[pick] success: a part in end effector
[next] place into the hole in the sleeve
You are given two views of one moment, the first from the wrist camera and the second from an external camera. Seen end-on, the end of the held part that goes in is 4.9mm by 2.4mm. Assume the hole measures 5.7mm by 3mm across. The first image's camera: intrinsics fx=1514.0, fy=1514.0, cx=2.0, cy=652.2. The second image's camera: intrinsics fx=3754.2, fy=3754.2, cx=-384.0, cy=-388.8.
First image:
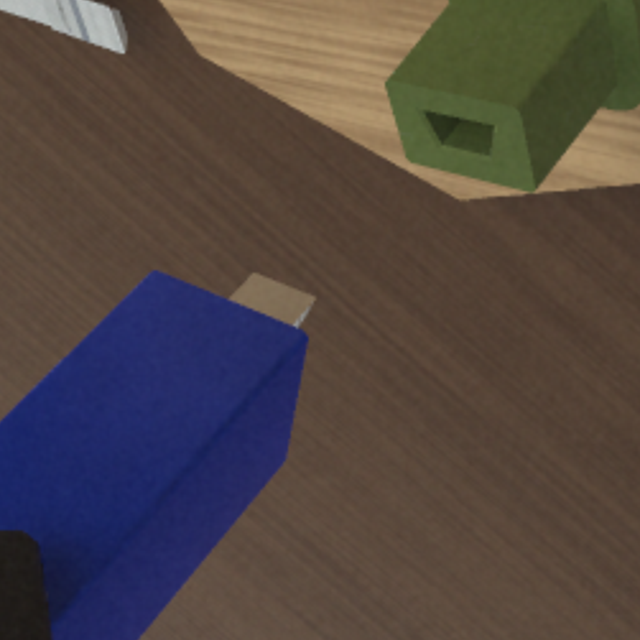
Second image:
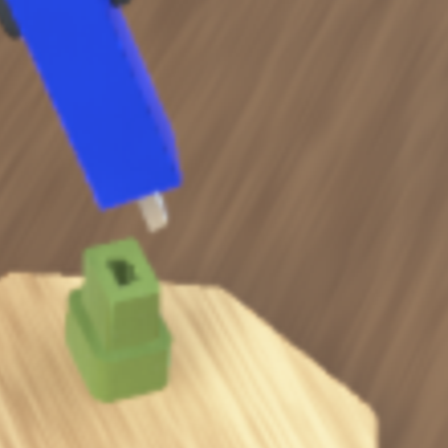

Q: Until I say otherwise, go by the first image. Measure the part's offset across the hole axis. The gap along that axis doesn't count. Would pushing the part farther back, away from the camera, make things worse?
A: Yes

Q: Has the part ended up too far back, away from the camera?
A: Yes

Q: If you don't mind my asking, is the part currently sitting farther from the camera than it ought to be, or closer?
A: farther

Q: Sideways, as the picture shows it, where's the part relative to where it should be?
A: Too far left

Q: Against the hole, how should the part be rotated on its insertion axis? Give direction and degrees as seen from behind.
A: Anticlockwise 15°

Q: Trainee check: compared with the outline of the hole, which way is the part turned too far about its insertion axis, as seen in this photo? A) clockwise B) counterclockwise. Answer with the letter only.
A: A

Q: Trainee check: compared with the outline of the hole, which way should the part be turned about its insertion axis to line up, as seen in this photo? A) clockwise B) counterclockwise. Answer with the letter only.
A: B

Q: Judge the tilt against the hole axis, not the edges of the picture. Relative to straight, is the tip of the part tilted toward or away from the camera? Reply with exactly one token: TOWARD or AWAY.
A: AWAY

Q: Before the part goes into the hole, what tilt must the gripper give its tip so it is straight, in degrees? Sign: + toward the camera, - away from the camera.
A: +22°

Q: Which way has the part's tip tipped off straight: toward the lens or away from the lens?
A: Away from the lens, by 22°.
